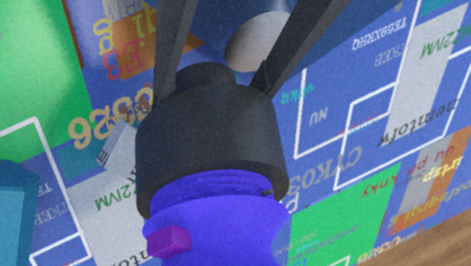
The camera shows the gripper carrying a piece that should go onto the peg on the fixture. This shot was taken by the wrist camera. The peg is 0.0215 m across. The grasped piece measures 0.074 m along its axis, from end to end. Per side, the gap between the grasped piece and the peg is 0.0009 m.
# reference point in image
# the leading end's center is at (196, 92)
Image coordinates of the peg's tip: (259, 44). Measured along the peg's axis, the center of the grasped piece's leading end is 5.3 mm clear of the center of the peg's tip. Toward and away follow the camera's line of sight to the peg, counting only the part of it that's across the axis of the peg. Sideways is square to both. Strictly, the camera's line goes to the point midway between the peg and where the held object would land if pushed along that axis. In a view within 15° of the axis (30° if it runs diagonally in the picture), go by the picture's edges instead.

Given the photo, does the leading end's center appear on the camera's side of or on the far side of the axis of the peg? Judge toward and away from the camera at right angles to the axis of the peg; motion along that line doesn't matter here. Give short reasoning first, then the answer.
Leading end at (196, 92), peg at (259, 44)
Gap along the axis ≈ 5.3 mm
Pushed straight on, it lands at (195, 81)
Its miss has a component of 12.9 px away from the camera
Scale that way ≈ 2.24 px/mm
Offset = 12.9 / 2.24 = 5.8 mm
Answer: far side
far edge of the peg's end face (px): (260, 69)
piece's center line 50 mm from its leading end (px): (209, 217)
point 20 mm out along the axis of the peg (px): (268, 93)
